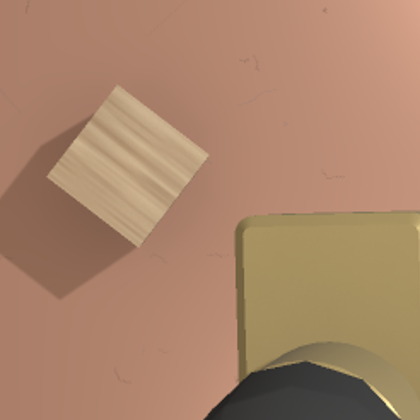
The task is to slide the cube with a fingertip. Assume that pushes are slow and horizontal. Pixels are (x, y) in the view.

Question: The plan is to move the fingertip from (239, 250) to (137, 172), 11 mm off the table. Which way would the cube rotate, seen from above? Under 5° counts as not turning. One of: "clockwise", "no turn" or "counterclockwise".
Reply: no turn
